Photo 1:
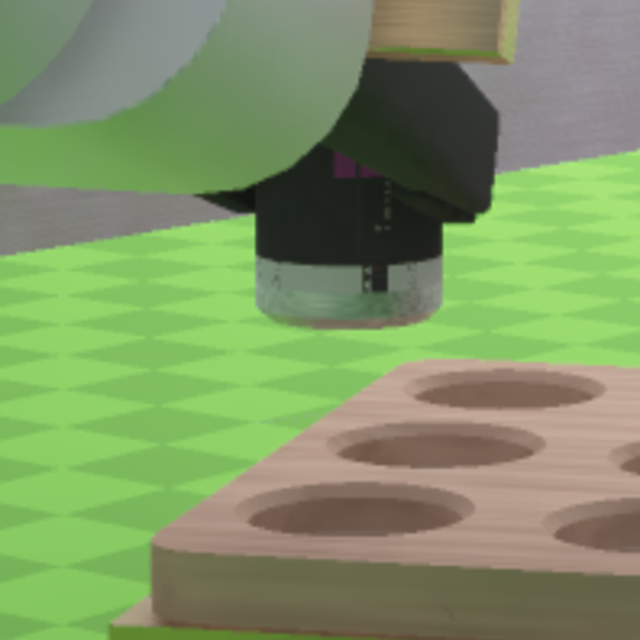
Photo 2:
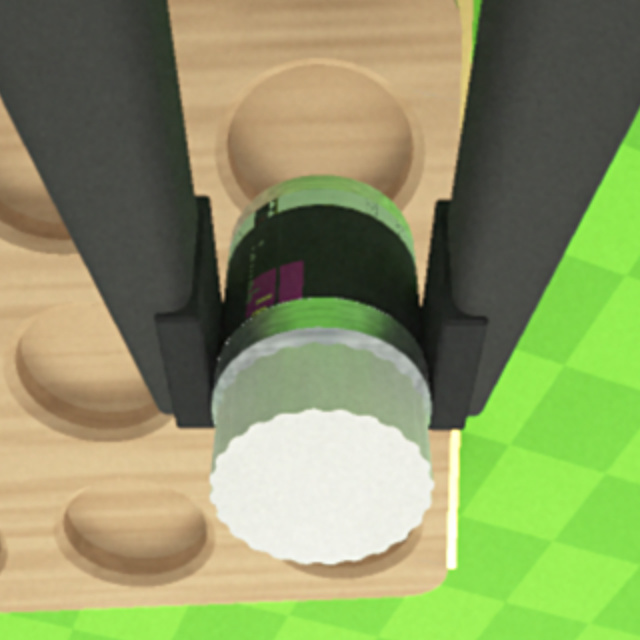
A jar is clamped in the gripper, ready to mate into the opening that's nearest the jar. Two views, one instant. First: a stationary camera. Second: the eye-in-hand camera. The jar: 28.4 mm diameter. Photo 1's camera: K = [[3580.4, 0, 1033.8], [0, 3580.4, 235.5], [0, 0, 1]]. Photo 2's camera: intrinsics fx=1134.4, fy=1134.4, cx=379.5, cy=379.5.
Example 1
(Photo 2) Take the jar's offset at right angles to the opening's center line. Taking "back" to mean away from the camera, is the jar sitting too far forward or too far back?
too far forward
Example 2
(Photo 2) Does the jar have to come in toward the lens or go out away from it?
out
